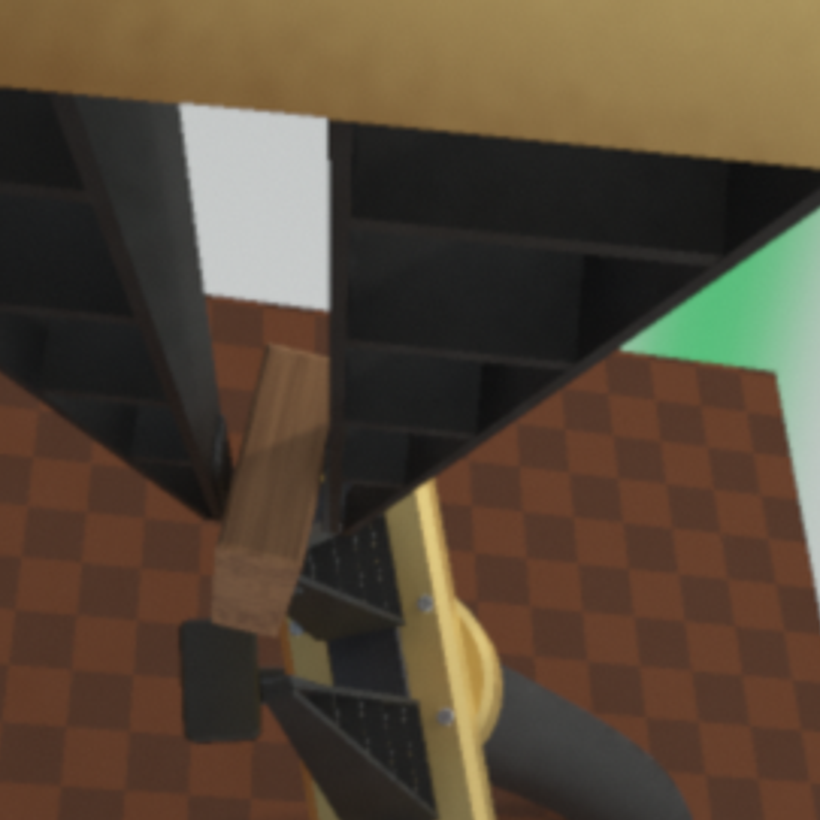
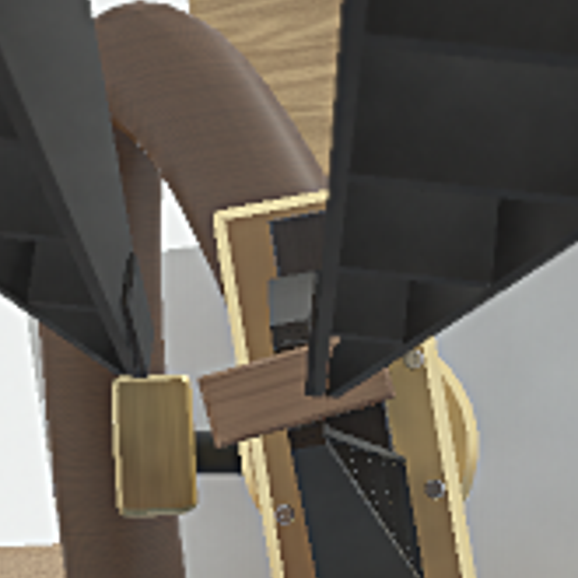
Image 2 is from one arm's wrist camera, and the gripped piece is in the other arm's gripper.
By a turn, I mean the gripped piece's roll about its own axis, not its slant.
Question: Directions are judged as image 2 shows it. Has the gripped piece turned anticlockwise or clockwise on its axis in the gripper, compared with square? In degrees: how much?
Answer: 6° anticlockwise
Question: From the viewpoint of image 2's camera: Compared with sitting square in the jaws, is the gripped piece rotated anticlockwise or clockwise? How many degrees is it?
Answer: 6° anticlockwise
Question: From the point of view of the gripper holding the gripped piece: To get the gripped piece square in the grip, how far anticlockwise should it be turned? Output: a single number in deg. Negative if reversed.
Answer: 6
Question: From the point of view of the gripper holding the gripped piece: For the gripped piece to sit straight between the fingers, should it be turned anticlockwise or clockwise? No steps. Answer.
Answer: Anticlockwise
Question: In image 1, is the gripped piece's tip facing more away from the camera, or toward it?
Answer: Away
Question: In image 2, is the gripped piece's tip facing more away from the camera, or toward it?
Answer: Toward
